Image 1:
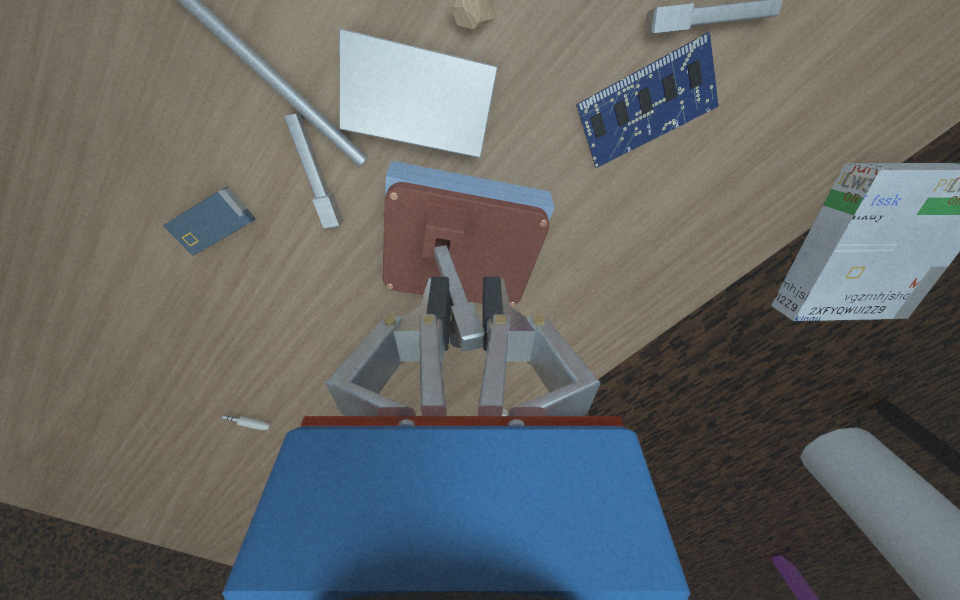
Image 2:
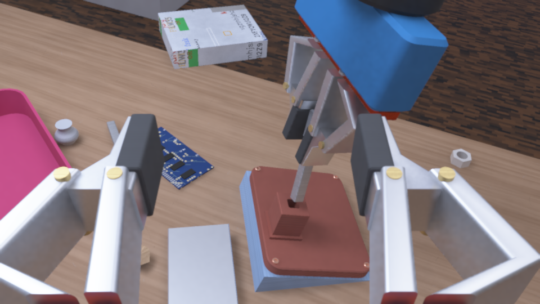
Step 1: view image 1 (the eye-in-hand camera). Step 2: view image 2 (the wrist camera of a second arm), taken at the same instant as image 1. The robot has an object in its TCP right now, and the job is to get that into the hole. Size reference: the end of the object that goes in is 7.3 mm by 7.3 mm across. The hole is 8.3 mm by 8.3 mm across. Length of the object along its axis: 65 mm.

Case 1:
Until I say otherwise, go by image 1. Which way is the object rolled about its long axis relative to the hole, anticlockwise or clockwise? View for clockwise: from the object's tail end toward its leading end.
anticlockwise
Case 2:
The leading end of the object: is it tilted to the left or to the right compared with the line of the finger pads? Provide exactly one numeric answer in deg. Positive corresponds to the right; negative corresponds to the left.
-16
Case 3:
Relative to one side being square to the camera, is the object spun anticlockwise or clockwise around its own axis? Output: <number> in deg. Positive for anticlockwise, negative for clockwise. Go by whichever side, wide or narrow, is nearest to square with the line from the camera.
-12
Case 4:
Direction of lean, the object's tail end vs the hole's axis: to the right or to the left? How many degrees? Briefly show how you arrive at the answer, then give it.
Leading end at (440, 251)
50 mm back along its center line: (464, 318)
If it were straight, that would be at (432, 318)
The difference has a component of 31.8 px to the right
At about 2.23 px/mm, that's 31.8 / 2.23 = 14.3 mm
Its tail end leans asin(14.3 / 50) = 17° that way, so its leading end points to the left
Answer: 17° right
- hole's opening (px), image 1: (442, 245)
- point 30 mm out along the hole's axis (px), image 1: (438, 280)
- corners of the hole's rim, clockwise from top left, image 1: (435, 237), (450, 240), (448, 252), (434, 250)
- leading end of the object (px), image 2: (296, 199)
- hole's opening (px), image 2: (293, 203)
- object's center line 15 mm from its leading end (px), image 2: (301, 180)
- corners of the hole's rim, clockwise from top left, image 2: (286, 198), (297, 199), (299, 208), (288, 207)
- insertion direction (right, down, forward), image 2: [-0.28, 0.73, 0.62]
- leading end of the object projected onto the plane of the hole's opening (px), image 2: (294, 204)
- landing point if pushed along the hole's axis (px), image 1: (441, 245)
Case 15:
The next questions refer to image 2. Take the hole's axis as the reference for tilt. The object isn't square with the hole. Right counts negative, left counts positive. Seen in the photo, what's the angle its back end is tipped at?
9°
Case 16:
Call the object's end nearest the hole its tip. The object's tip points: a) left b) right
b
